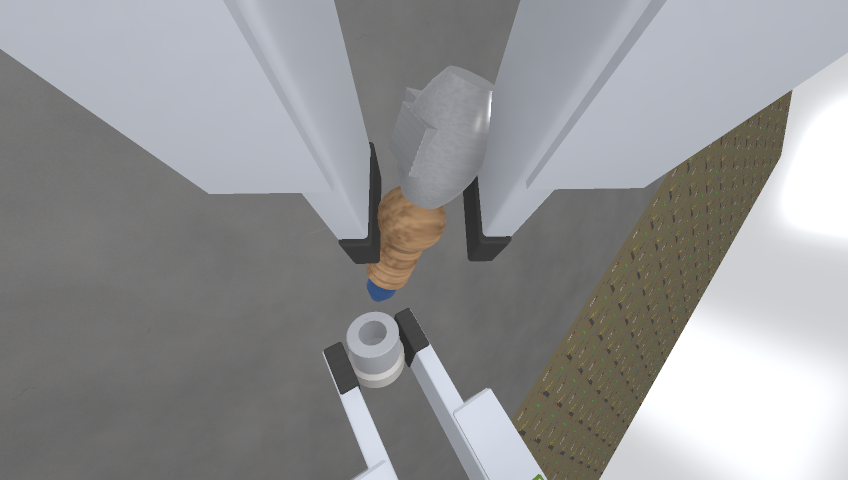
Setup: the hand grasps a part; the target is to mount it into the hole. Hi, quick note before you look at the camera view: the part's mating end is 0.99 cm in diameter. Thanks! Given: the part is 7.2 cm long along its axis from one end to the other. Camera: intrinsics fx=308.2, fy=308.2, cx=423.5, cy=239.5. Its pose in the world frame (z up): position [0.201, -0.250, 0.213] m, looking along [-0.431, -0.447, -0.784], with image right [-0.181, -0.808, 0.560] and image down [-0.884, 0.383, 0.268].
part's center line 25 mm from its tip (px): (399, 245)
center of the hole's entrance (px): (372, 332)
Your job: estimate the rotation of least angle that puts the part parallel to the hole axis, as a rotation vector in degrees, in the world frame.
[-5, 12, 15]
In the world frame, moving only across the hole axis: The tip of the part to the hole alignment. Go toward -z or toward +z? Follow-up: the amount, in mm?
2 mm -z
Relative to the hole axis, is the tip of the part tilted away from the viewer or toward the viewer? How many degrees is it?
6 degrees away
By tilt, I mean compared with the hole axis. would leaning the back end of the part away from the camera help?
yes
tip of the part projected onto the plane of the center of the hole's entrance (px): (382, 332)
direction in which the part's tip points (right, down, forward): [-0.35, 0.70, 0.62]
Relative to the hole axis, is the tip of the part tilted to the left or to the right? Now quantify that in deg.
20 degrees left
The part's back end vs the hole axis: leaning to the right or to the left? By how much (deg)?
20 degrees right
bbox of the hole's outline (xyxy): [358, 320, 386, 345]
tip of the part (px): (377, 295)
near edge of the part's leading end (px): (378, 301)
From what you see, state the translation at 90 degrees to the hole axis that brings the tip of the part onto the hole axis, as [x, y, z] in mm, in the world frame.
[0.6, 3.3, -2.0]
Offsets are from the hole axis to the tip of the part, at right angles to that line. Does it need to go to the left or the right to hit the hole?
left
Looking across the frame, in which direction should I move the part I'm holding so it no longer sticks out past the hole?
To the left.
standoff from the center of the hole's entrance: 22 mm
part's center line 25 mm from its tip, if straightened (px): (369, 240)
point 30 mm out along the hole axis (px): (363, 281)
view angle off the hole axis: 33 degrees
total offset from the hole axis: 4 mm
